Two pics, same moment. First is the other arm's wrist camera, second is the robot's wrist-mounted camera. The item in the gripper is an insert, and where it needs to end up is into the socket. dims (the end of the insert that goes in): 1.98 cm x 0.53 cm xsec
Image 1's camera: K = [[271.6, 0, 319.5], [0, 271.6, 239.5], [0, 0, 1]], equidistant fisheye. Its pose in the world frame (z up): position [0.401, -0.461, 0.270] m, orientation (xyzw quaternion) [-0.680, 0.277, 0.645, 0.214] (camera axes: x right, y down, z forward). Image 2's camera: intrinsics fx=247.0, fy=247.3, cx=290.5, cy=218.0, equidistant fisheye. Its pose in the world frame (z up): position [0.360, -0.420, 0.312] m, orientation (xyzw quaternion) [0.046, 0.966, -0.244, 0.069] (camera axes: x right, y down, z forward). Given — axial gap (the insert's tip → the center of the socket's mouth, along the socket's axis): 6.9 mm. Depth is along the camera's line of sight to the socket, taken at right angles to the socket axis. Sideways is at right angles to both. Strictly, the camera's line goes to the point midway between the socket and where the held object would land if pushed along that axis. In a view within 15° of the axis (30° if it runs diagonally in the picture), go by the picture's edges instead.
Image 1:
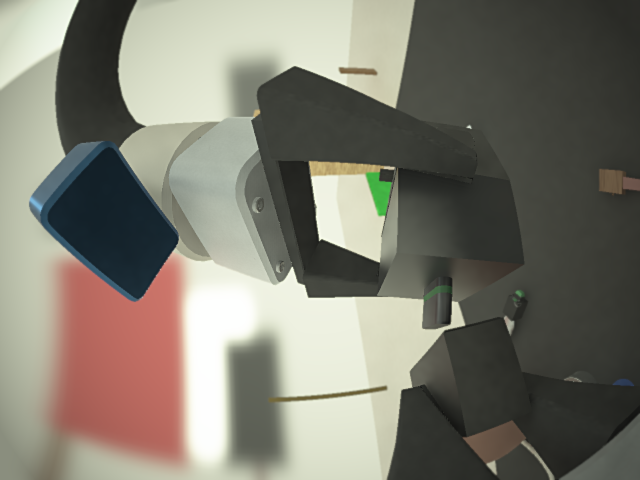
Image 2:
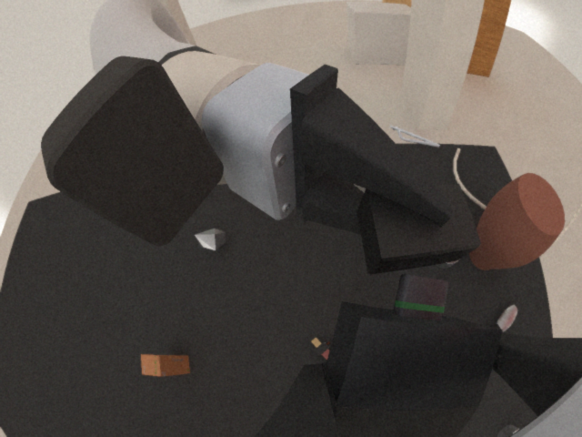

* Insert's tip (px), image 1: (435, 326)
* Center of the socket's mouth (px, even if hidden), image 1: (456, 342)
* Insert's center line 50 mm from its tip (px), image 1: (434, 193)
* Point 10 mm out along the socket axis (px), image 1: (448, 315)
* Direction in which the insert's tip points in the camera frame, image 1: [-0.15, 0.91, -0.38]
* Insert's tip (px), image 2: (425, 278)
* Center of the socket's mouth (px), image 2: (415, 264)
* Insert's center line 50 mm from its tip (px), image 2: (390, 407)
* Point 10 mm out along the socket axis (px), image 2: (420, 289)
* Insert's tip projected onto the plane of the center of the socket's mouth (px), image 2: (421, 259)
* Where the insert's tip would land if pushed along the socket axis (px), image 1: (440, 346)
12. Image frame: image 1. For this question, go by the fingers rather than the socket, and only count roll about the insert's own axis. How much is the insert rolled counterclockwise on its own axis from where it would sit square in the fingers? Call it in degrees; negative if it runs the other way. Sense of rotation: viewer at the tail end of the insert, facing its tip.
2.1
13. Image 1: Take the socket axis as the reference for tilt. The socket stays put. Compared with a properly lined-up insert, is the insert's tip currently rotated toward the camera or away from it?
The tip is rotated 10.6° away from the camera.
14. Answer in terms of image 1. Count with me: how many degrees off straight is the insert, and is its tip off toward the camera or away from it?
10.6 degrees, away from the camera.
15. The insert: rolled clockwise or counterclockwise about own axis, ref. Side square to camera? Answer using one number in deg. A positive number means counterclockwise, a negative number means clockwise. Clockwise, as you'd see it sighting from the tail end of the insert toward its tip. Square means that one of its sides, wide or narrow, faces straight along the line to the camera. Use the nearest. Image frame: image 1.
17.1
